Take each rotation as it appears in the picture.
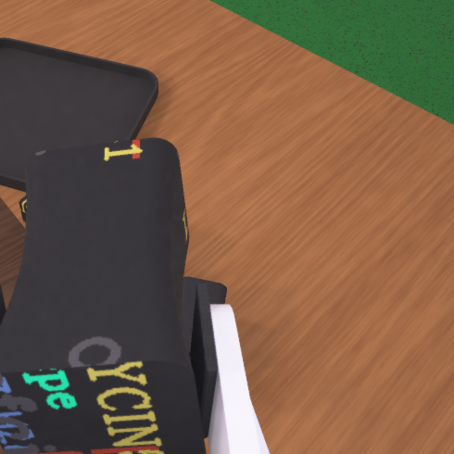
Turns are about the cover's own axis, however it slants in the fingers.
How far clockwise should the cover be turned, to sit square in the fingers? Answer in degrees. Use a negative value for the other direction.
9
